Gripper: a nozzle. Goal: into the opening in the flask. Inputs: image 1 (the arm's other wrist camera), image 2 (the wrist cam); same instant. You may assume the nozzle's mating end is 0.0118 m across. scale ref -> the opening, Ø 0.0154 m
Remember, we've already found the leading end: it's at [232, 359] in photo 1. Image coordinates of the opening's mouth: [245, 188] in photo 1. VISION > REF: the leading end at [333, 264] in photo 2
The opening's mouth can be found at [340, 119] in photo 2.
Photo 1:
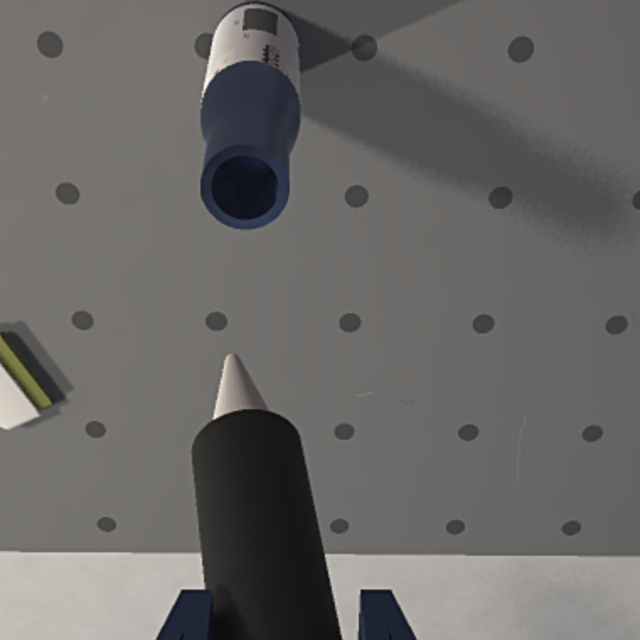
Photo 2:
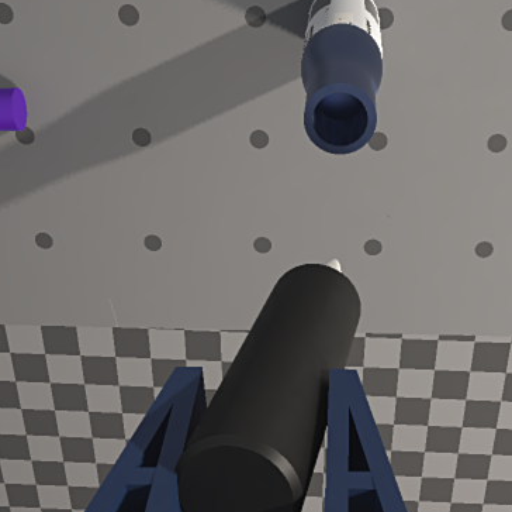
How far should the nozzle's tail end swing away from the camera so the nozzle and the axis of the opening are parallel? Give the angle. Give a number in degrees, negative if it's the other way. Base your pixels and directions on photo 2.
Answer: 8

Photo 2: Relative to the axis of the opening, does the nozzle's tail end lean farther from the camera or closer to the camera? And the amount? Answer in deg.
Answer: 8° closer

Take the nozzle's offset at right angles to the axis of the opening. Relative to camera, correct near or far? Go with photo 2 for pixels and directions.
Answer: Near

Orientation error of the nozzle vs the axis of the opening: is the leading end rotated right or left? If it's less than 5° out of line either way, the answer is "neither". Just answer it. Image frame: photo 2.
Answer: Right

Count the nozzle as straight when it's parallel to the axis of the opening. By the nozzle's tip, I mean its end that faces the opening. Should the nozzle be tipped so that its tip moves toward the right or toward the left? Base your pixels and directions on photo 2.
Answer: Its tip should move toward the left.
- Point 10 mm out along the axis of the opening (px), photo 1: [243, 206]
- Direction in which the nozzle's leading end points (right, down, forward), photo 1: [-0.13, -0.69, 0.71]
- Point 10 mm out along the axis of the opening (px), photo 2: [339, 132]
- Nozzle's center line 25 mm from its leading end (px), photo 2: [312, 313]
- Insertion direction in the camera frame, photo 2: [0.04, -0.55, 0.83]
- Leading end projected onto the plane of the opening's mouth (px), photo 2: [338, 129]
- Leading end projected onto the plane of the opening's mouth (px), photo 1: [246, 176]
